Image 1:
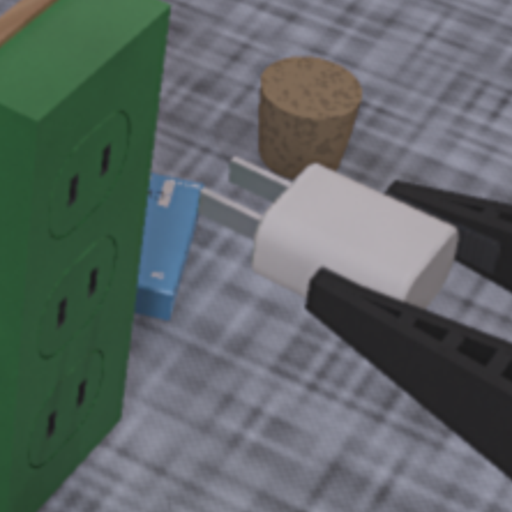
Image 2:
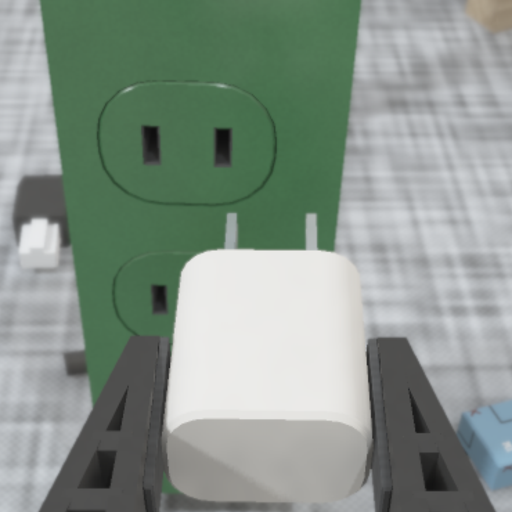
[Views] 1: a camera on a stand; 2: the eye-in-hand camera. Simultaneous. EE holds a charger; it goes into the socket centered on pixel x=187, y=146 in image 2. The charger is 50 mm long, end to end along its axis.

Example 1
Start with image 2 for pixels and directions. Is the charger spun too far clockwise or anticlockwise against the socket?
anticlockwise

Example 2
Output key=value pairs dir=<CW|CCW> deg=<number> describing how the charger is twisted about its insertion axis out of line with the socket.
dir=CCW deg=2

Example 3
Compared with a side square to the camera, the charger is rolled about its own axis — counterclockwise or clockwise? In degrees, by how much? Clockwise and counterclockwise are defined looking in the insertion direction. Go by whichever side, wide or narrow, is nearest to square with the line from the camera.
1° counterclockwise

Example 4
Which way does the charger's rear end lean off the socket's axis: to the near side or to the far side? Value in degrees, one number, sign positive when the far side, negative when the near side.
0

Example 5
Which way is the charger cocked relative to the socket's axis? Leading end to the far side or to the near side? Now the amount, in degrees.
0°

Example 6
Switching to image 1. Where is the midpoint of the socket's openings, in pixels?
[89, 174]

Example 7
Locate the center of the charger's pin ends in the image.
[214, 183]

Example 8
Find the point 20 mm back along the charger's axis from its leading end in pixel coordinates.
[297, 223]

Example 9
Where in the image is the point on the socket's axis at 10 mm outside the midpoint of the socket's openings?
[129, 194]

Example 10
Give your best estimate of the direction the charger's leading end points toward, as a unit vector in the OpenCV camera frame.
[-0.78, -0.36, 0.51]

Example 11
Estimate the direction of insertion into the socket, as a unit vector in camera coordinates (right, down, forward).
[-0.79, -0.36, 0.49]

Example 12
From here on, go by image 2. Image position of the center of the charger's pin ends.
[271, 228]

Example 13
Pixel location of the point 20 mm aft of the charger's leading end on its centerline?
[269, 308]

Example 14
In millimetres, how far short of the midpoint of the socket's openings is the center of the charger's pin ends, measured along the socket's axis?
22.2 mm

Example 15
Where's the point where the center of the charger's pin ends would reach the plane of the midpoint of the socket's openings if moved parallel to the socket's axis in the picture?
[271, 152]

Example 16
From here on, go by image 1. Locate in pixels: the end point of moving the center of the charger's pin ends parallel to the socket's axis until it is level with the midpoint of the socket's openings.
[127, 141]
